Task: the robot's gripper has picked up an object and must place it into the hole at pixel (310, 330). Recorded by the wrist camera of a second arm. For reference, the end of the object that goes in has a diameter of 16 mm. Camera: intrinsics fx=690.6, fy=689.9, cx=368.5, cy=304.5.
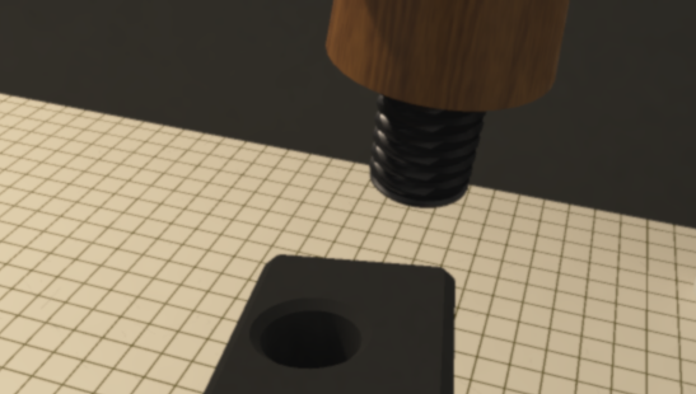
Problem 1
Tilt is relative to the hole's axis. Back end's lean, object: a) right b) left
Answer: a

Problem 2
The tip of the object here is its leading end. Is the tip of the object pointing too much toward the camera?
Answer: No

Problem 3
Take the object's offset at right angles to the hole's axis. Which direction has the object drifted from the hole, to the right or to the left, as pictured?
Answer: It has drifted to the right.

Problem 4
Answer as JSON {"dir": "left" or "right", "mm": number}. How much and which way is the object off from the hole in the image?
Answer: {"dir": "right", "mm": 17}

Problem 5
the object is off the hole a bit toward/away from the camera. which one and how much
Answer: away, 6 mm

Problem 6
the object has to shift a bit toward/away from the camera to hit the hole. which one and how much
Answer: toward, 6 mm
